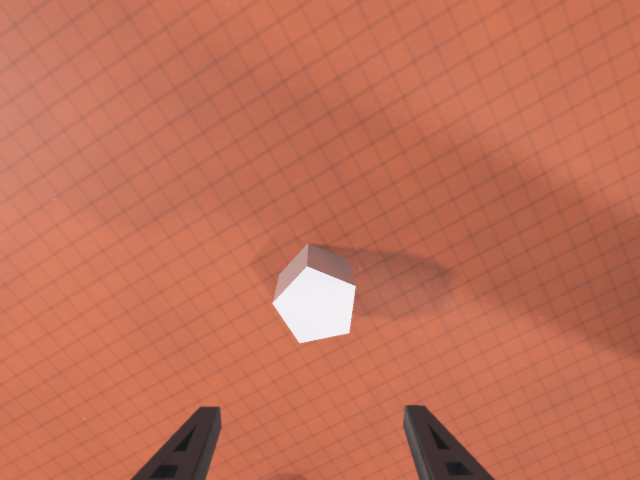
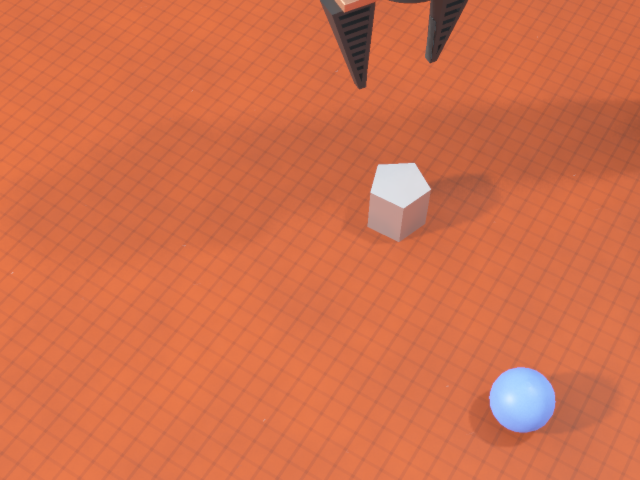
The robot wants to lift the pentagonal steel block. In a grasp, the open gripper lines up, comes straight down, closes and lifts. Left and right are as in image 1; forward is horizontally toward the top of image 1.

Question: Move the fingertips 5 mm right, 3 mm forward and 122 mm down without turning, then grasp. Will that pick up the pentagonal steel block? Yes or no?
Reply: No
